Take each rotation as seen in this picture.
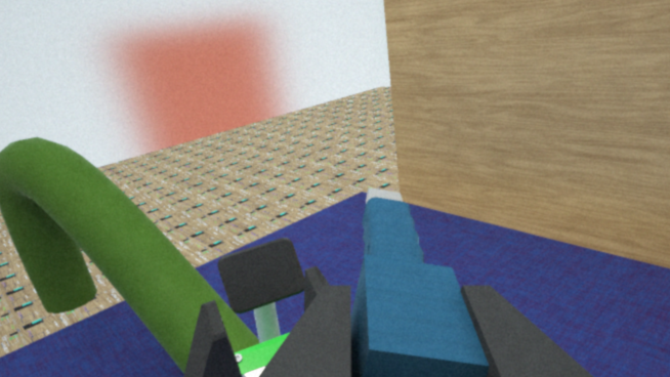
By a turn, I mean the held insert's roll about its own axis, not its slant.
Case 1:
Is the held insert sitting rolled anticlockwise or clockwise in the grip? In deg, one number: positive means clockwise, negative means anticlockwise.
10
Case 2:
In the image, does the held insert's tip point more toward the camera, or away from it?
away
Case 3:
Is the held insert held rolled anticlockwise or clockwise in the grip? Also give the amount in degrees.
10° clockwise
